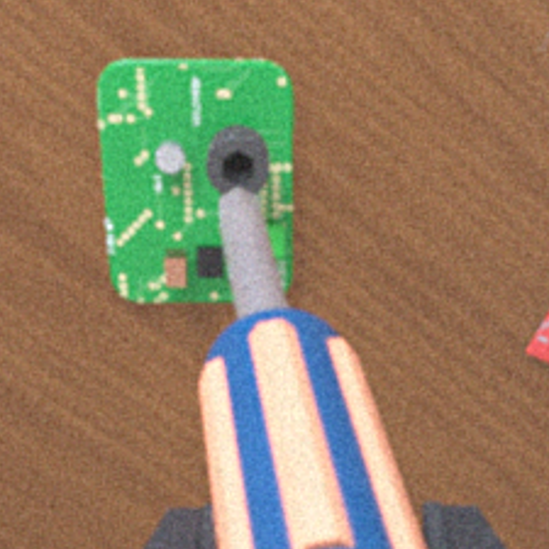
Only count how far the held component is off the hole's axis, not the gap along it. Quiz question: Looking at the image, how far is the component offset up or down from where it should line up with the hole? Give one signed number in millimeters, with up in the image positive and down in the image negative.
+11 mm
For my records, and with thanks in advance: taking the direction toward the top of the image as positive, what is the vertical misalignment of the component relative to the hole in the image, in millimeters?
+11 mm
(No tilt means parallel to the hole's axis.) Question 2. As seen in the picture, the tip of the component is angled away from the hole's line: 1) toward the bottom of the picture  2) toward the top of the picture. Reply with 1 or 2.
2
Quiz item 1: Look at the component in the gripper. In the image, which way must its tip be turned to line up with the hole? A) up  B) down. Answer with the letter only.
B
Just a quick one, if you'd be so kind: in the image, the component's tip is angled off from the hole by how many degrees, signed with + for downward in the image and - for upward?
-3°
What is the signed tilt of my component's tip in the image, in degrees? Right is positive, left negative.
-5°
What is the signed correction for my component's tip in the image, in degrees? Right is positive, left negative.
5°
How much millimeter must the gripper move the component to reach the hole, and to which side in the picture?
1 mm to the left
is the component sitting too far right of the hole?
yes
